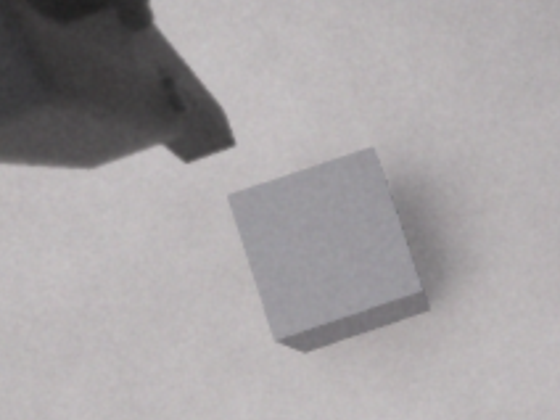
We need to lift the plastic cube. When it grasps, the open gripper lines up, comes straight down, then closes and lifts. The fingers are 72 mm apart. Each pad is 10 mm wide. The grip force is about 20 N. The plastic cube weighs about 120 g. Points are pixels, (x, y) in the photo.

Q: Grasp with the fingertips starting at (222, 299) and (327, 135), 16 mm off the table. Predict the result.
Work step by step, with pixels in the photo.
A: Way in: clear.
The fingers overlap it by 35 mm from their tips.
They meet a corner or a slope.
That's too steep for friction to hold.
Answer: It slips out as the fingers close.
